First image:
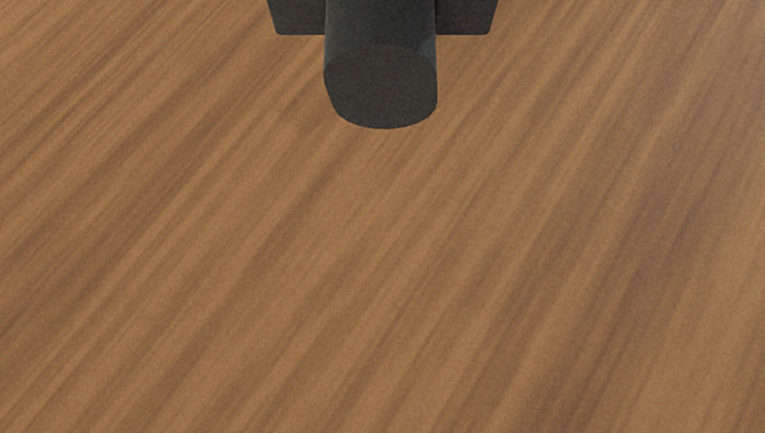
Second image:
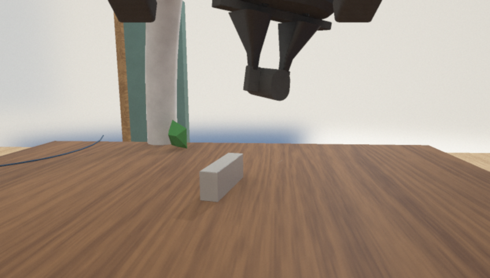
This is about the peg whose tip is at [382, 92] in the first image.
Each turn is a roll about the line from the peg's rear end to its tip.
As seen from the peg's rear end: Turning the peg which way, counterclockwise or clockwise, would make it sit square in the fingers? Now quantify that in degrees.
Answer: 6 deg counterclockwise
